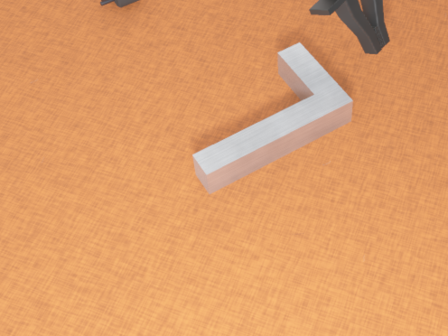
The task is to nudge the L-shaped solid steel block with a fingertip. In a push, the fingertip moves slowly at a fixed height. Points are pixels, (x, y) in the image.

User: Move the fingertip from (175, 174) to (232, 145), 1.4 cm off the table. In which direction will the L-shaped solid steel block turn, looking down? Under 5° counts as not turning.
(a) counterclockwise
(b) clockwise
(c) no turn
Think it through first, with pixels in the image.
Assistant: In the image, it goes mostly right.
The center of mass is at (284, 119).
The push's line passes through the center of mass.
Pushing right, through the center of mass, slides it with almost no turn.
Answer: c
